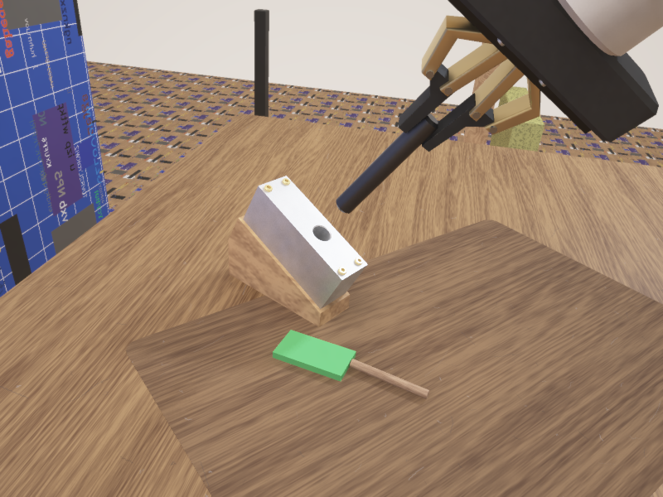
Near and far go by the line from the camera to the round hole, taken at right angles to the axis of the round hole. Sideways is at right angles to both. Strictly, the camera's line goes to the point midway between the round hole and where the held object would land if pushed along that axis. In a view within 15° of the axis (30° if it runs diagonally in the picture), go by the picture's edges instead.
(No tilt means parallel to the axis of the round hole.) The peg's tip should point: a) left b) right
b

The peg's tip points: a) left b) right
a

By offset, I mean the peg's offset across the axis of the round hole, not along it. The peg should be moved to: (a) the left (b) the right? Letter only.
a

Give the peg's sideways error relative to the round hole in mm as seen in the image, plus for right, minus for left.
+2.2 mm

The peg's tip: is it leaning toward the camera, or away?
toward

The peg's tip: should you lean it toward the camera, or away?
away
